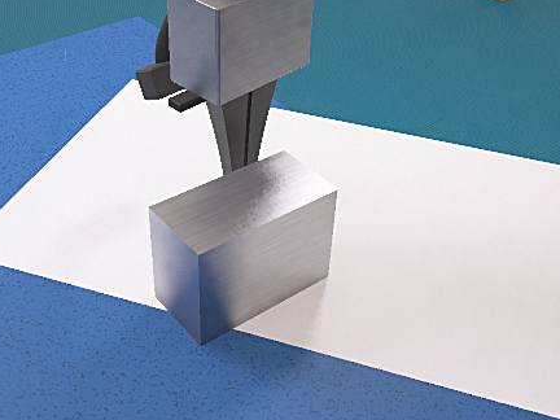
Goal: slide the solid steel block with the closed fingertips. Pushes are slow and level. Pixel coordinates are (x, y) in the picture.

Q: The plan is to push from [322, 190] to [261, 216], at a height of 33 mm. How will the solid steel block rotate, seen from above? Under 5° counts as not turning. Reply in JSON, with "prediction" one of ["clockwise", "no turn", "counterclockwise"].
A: {"prediction": "counterclockwise"}
